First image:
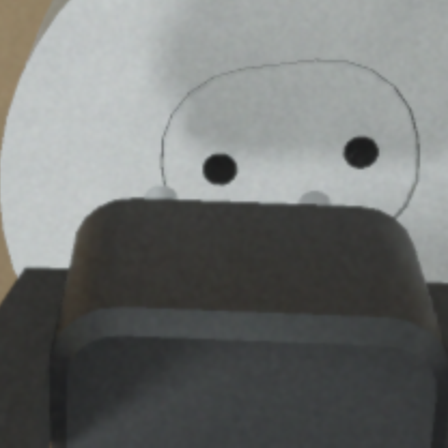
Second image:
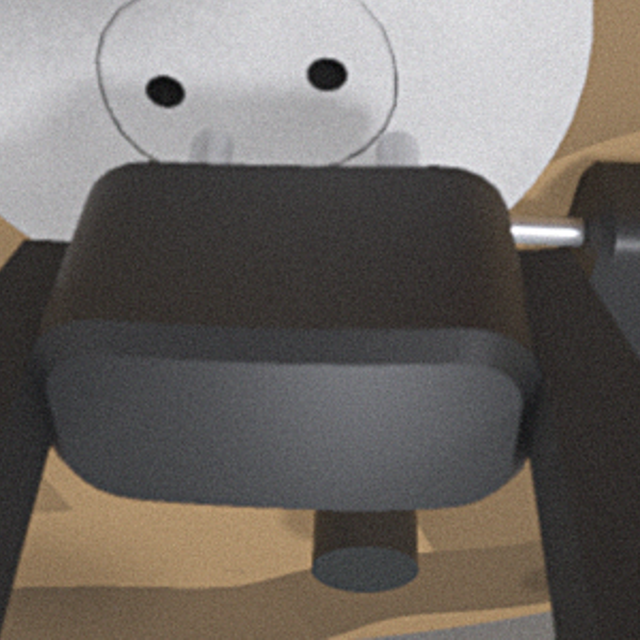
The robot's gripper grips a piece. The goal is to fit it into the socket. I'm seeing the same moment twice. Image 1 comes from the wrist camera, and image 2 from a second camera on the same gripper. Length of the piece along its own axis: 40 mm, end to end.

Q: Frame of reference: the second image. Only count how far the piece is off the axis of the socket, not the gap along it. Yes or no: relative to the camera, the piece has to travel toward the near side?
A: No
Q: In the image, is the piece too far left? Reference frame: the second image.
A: No
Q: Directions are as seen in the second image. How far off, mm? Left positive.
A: -7.4 mm
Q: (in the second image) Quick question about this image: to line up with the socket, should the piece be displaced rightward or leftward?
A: It should be displaced leftward.
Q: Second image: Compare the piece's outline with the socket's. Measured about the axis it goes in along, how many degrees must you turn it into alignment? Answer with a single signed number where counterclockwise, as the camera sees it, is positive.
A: +9 degrees
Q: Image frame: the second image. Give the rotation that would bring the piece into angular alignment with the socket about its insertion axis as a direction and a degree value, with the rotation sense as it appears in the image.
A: anticlockwise 9 deg
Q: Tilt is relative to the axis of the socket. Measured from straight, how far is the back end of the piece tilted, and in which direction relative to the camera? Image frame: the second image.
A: 4°, toward the camera
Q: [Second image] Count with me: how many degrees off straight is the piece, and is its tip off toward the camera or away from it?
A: 4 degrees, away from the camera.
